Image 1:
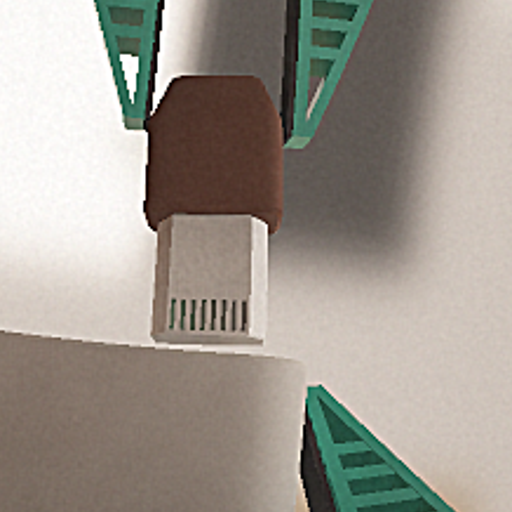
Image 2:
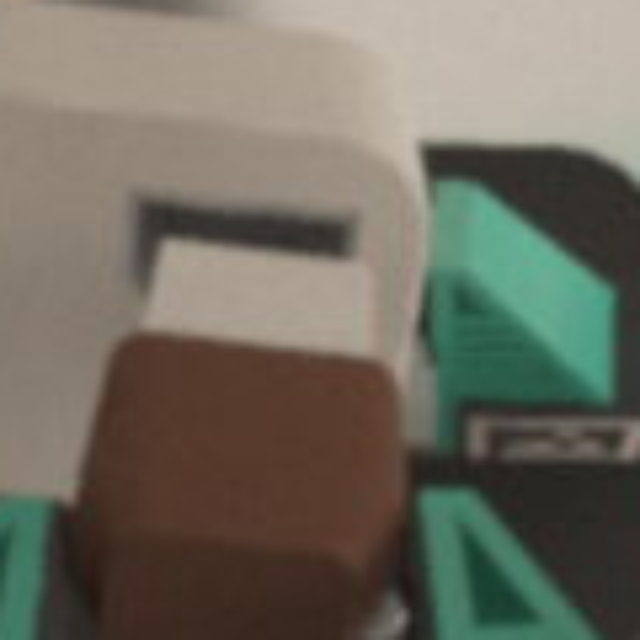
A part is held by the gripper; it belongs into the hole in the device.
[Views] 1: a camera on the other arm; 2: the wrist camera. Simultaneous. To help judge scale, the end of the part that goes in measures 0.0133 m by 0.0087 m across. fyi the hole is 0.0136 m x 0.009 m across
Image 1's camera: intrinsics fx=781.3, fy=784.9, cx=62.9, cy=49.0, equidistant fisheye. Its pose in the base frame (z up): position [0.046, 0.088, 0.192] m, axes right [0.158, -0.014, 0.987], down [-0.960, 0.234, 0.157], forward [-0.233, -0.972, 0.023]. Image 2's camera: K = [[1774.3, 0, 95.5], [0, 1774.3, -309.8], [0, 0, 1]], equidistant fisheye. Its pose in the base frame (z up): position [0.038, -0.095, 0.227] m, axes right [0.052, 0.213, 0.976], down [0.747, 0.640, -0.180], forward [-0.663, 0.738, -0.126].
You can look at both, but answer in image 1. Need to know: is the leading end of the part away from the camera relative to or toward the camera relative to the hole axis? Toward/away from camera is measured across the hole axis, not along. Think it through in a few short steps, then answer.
Image 1: tip at [208, 340], hole at [191, 367]
Image 2: tip at [259, 310], hole at [235, 271]
Let g be the gap along the axis, d the offset away from image 1's camera, and s the offset to the right in image 1
s ≈ 1.7 mm
In image 1 it looks 3.3 mm out along the axis: 1.0 g - 0.08 d = 3.3
In image 2 it looks 2.5 mm out along the axis: 0.47 g - 0.88 d + 0.04 s = 2.5
Solving: g = 3.2 mm, d = -1.0 mm
=> toward
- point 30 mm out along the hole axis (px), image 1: [211, 129]
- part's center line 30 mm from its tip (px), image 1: [216, 106]
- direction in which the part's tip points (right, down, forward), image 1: [-0.10, 0.87, -0.48]
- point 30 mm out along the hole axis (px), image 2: [223, 540]
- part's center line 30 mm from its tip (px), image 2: [229, 581]
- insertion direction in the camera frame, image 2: [0.09, -0.16, 0.98]
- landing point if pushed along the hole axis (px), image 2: [259, 286]
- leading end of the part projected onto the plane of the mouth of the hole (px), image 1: [205, 367]
